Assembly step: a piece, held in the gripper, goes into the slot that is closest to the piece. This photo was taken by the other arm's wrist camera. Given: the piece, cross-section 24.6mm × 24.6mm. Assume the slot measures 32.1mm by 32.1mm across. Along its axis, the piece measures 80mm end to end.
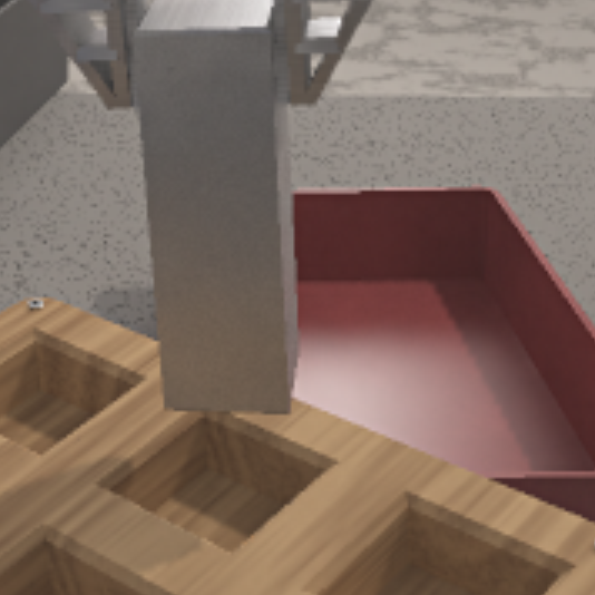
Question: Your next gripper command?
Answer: Swing the piece's back end 5° nearer to the camera, pivoting on its leading end. Roll it 31° clockwise, as seen from its back end. Move the piece 4.6 mm to the left and 3.1 mm nearer to the camera. Then push it straight in.

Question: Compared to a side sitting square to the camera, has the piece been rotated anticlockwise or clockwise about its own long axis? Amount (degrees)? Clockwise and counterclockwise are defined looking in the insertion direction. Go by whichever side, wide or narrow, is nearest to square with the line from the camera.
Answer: 8° clockwise

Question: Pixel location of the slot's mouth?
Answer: (216, 472)

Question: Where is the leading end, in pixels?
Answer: (233, 382)

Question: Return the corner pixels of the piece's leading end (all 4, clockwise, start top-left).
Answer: (185, 352), (295, 355), (285, 414), (169, 410)

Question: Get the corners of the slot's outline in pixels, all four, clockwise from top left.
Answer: (107, 482), (202, 408), (325, 462), (231, 545)

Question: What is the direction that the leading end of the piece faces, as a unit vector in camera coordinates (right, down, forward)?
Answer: [0.12, 0.93, 0.36]

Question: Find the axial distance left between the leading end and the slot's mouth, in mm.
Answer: 20.3

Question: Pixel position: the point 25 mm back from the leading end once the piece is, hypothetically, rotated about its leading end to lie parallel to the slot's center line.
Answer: (227, 277)

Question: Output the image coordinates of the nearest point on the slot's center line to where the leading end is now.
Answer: (211, 392)

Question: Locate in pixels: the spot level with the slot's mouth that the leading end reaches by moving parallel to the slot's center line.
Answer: (238, 462)

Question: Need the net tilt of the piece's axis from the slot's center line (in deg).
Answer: 5
